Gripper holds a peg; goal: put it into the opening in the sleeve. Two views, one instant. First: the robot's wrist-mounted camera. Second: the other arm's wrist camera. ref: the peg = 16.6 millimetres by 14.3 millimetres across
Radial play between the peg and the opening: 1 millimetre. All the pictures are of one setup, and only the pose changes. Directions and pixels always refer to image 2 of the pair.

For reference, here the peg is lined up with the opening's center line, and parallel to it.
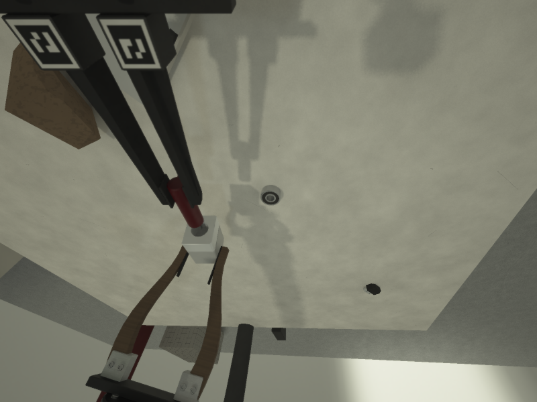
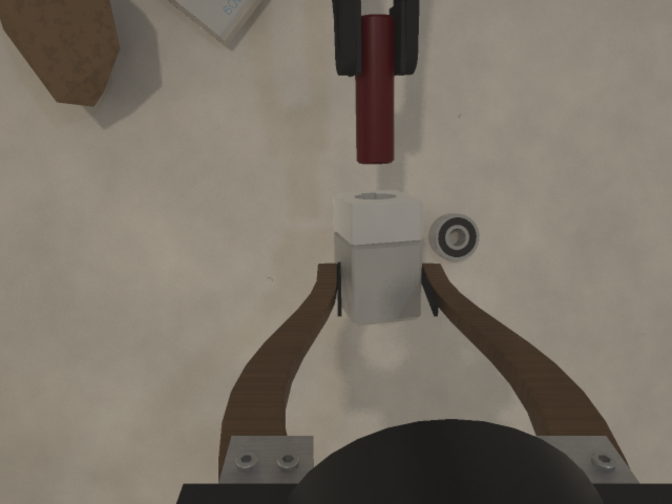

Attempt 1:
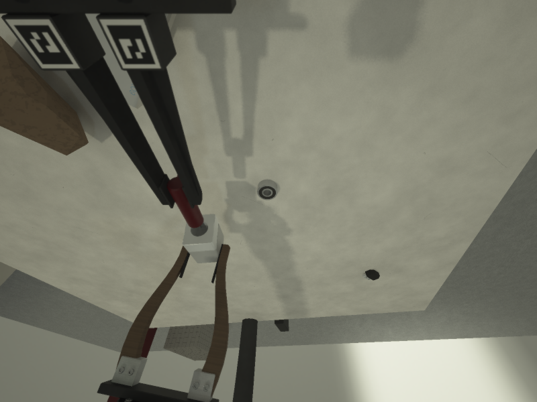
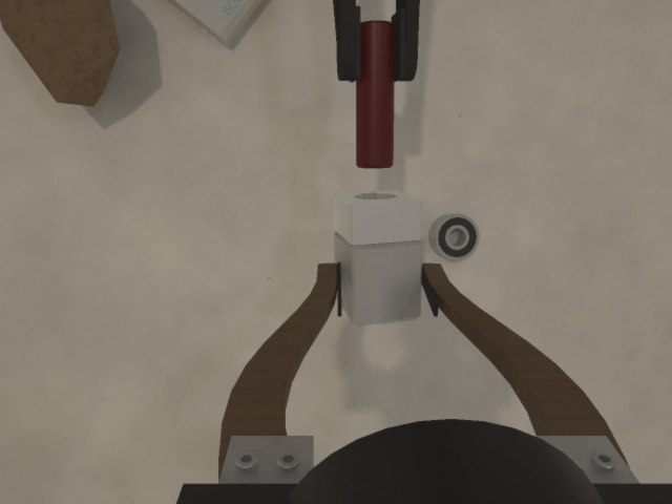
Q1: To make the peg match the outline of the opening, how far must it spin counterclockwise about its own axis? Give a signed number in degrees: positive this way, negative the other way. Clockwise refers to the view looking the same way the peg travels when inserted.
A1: +2
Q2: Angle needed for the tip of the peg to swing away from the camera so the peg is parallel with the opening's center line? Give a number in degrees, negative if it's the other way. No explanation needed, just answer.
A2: +2
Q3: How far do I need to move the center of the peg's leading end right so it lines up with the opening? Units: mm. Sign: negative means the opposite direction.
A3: +0.2
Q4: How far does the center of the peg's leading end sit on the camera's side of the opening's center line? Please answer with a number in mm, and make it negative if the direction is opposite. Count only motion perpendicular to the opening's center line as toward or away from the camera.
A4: -0.8
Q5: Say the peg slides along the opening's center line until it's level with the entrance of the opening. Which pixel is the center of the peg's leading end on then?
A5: [374, 196]

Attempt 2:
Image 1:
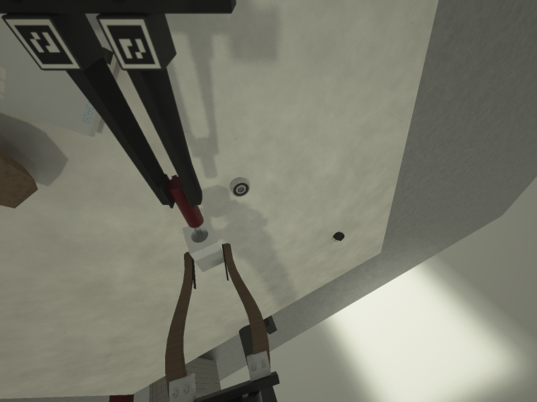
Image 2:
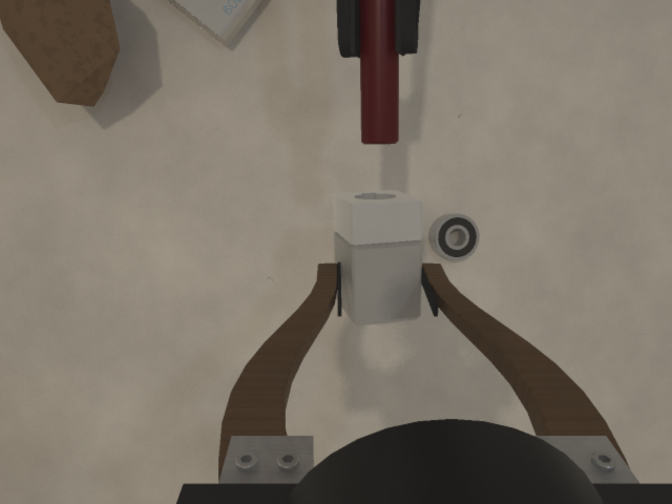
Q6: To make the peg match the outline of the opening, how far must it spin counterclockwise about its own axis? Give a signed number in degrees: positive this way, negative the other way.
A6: -1
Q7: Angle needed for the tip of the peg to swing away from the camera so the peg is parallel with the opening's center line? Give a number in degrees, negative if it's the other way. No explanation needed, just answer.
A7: 0
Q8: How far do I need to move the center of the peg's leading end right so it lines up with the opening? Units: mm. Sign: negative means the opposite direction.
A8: -1.8
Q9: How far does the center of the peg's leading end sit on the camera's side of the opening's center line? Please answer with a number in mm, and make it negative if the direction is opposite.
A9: -2.3
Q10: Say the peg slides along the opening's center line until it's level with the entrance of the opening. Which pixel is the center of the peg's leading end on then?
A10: [380, 195]

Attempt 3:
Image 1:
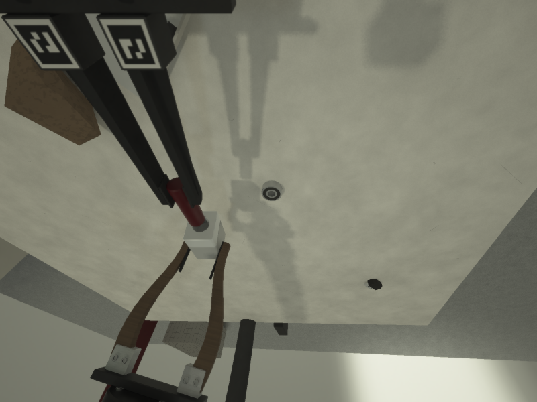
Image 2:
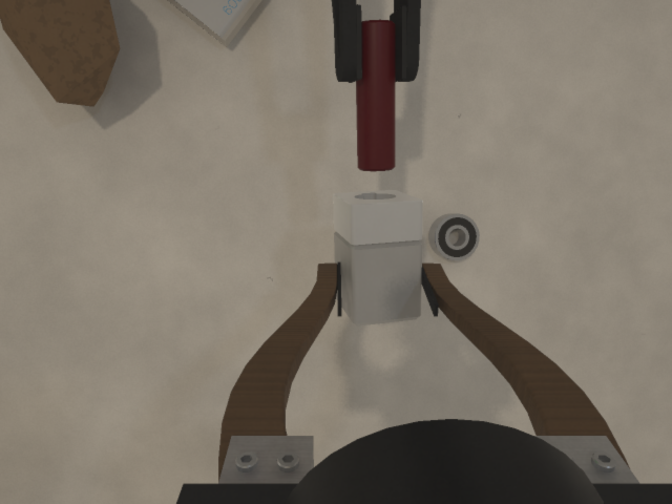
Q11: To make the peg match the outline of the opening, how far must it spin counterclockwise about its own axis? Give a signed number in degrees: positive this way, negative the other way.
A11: +9
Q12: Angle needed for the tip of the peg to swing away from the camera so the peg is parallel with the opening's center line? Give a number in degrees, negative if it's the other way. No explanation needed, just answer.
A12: -2
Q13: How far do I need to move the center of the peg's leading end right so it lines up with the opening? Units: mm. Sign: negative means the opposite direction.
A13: -0.5
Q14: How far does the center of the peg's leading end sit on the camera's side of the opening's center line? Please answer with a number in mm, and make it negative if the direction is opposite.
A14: +2.0
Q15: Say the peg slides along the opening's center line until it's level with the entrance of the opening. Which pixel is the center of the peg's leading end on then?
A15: [376, 197]

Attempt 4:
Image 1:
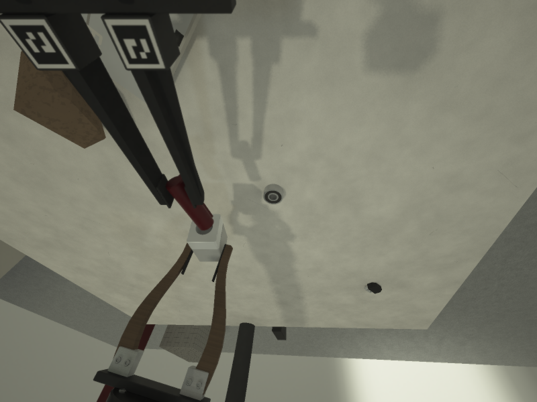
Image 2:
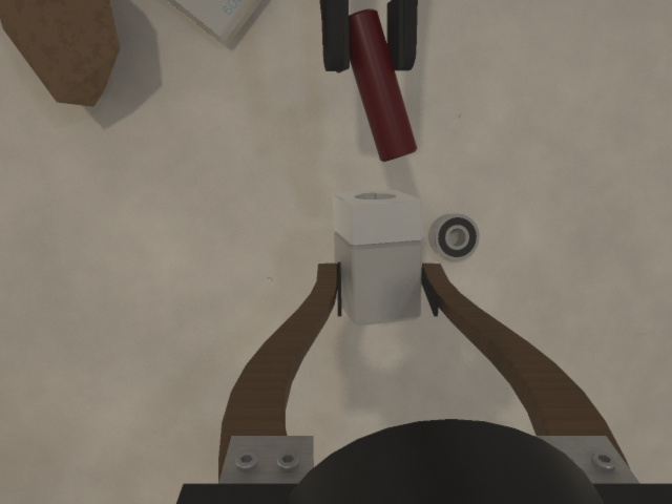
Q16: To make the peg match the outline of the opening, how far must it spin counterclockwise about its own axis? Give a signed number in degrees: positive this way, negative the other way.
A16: +20
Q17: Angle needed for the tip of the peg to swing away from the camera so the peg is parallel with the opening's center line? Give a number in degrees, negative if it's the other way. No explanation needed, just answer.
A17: +2
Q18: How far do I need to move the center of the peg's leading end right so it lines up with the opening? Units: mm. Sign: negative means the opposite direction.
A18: -9.1
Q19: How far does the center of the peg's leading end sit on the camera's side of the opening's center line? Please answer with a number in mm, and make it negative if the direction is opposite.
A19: +4.0
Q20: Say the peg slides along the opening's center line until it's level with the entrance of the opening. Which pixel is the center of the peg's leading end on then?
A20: [399, 197]

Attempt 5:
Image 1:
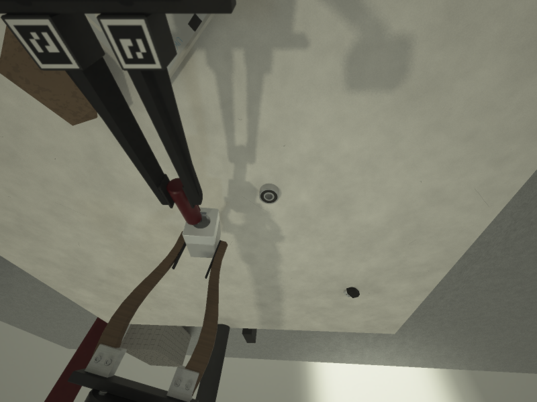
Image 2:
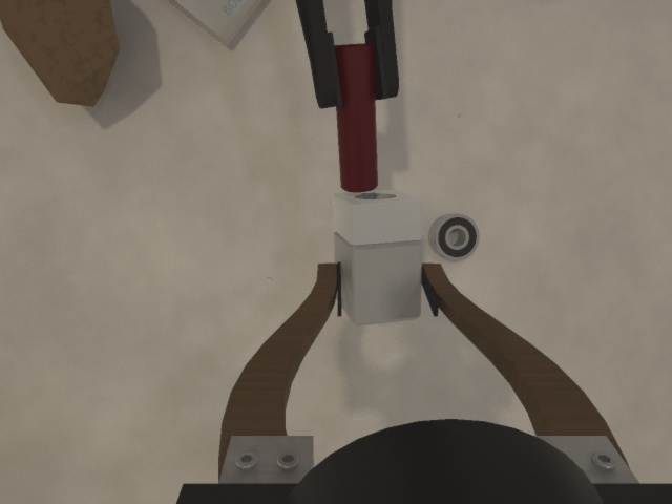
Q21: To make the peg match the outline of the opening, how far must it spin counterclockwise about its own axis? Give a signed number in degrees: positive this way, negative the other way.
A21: +19
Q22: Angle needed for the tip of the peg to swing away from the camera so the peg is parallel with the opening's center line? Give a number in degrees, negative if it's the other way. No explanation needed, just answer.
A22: -8
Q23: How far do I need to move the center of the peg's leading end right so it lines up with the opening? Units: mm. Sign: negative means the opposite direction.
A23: +6.1
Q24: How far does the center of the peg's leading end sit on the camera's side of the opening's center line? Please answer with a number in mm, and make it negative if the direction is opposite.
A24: +1.6
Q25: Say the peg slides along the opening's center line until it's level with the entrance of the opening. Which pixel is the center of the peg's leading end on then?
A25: [359, 197]
